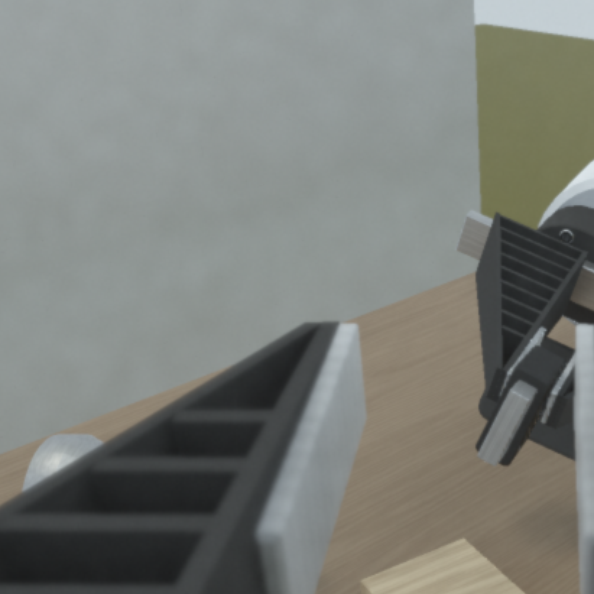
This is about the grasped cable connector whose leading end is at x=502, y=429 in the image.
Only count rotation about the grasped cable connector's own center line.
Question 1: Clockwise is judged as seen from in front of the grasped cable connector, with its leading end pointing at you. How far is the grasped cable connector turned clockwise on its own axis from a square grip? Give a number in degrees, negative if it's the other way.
+4
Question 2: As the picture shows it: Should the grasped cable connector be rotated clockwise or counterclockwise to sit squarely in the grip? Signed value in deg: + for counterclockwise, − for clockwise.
+4
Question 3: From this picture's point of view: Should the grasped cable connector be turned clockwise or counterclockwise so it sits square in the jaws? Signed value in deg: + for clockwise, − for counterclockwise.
-4
